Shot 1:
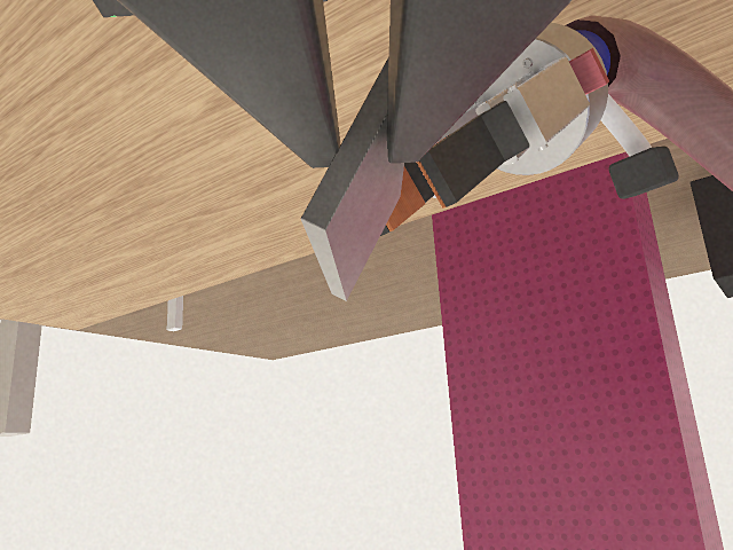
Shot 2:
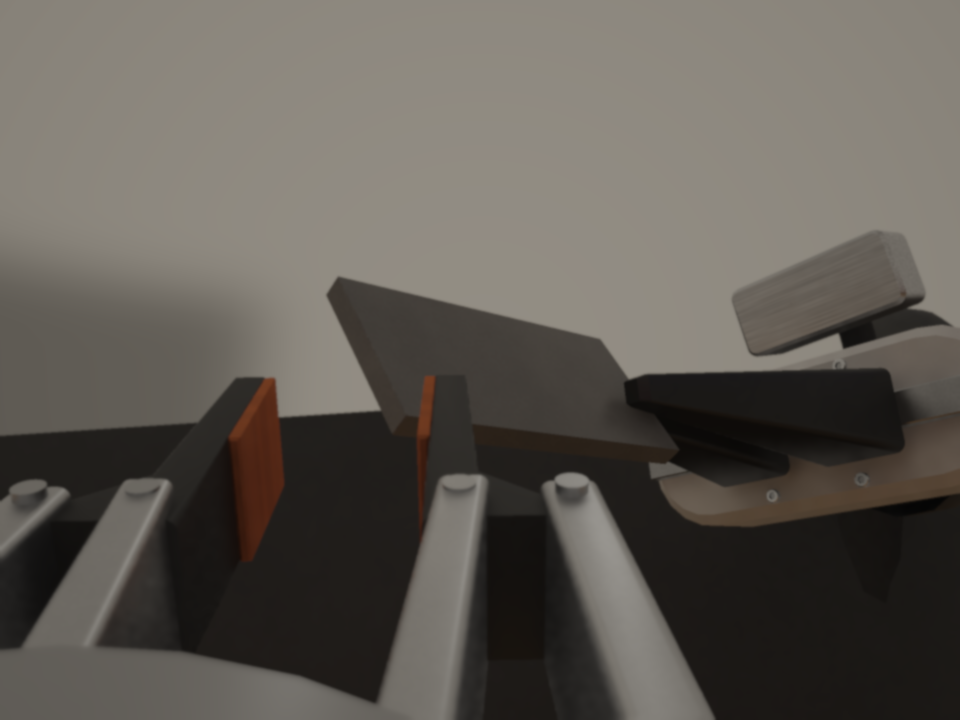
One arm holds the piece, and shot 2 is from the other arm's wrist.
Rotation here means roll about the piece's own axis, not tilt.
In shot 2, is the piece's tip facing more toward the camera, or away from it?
Toward
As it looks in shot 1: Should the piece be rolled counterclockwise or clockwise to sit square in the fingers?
Counterclockwise
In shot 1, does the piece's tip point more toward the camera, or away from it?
Away
